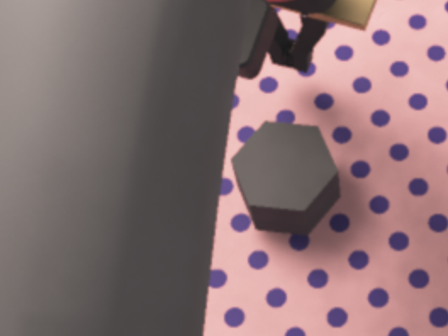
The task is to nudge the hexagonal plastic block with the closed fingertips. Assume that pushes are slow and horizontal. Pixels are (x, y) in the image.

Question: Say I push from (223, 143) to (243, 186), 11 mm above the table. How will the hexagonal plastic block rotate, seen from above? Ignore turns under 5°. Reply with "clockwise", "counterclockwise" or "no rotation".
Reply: counterclockwise
